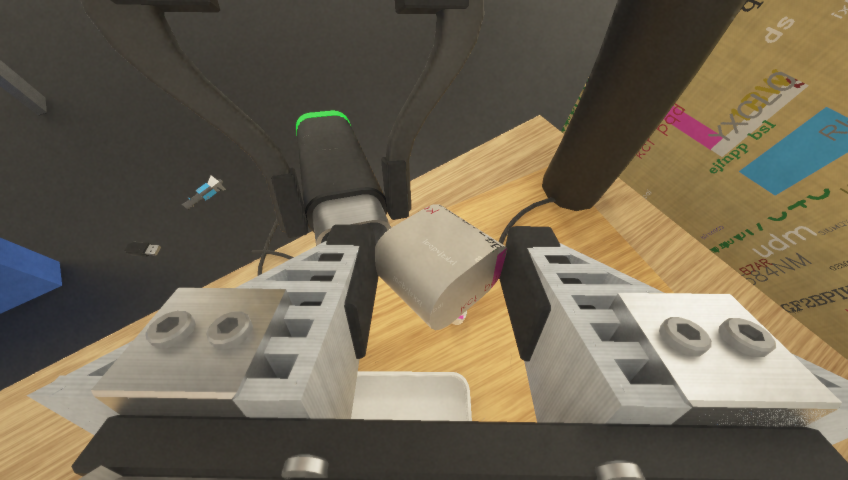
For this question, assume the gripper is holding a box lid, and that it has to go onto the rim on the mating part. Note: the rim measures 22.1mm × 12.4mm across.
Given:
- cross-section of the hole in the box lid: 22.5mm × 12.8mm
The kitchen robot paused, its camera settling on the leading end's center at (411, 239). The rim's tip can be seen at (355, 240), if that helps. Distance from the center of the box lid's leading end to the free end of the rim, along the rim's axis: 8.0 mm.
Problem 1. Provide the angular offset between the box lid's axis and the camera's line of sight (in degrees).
54.7 degrees
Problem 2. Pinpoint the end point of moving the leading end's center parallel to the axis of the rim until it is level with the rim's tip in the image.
(403, 223)
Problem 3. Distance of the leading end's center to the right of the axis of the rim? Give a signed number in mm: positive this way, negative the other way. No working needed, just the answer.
14.7
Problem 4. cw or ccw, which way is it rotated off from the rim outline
ccw
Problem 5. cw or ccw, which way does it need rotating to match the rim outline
cw
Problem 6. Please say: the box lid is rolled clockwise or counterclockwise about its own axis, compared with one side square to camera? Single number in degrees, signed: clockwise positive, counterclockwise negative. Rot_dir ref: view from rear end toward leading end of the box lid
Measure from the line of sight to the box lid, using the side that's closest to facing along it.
30.9
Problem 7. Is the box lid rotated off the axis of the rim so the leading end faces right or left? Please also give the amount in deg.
Left, 20.9 degrees
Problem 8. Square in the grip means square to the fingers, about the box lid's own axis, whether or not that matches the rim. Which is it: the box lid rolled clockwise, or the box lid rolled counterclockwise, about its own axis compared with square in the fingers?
Counterclockwise
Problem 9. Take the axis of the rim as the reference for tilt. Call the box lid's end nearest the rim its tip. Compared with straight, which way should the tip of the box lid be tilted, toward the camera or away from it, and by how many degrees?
Away from the camera, 6.6°
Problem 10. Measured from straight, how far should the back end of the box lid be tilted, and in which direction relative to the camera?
6.6°, toward the camera
